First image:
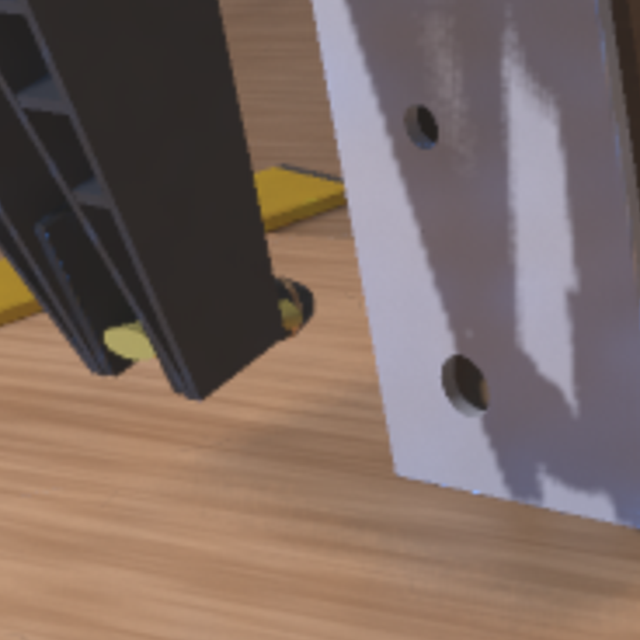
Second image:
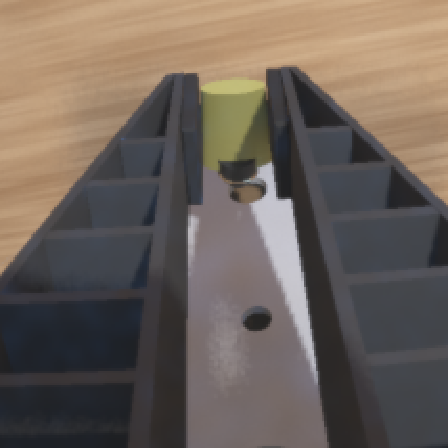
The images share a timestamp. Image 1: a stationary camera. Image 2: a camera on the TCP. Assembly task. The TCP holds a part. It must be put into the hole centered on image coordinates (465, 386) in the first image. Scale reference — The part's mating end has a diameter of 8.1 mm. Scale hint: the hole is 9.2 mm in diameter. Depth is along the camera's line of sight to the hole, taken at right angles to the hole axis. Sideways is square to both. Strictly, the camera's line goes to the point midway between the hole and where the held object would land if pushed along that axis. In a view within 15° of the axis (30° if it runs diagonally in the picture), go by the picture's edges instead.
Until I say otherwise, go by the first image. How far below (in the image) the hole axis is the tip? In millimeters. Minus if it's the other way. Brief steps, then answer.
Tip at [304, 302], hole at [465, 386]
Gap along the axis ≈ 24.8 mm
Pushed straight in, it lands at [441, 239]
Its miss has a component of 142.2 px up in the image
Scale that way ≈ 7.4 px/mm
Offset = 142.2 / 7.4 = 19.2 mm
Answer: -19.2

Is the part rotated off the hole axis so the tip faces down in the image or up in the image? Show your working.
Tip at [304, 302]
20 mm back along its center line: [172, 333]
If it were straight, that would be at [182, 357]
The difference has a component of 25.7 px up in the image
At about 8.19 px/mm, that's 25.7 / 8.19 = 3.1 mm
Its tail end leans asin(3.1 / 20) = 9° that way, so its tip points down in the image
Answer: Down

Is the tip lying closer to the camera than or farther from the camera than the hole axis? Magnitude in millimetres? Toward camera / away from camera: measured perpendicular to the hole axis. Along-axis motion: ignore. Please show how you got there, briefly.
The first image: tip at [304, 302], hole at [465, 386]
The second image: tip at [238, 178], hole at [247, 189]
Let g be the gap along the axis, d the offset away from the first image's camera, and s the offset downward in the first image
s ≈ -19.2 mm
In the first image it looks 13.3 mm out along the axis: 0.78 g + 0.63 d + 0.02 s = 13.3
In the second image it looks -1.4 mm across the axis (right is positive): 0.93 d - 0.36 s = -1.4
Solving: g = 24.8 mm, d = -8.9 mm
Answer: 8.9 mm closer
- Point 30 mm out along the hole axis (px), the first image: [301, 470]
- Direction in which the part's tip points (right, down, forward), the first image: [0.67, -0.14, 0.73]
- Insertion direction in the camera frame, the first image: [0.61, -0.28, 0.74]
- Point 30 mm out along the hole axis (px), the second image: [232, 90]
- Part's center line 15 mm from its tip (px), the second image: [235, 129]
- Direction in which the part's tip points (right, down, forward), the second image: [0.01, 0.64, 0.77]
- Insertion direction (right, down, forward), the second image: [0.08, 0.73, 0.67]
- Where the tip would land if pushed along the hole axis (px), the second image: [251, 259]

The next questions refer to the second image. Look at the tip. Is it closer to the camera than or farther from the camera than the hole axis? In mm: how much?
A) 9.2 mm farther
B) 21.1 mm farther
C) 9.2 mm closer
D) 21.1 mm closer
D

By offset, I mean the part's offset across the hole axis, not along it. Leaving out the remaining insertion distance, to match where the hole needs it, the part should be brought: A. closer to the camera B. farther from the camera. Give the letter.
B
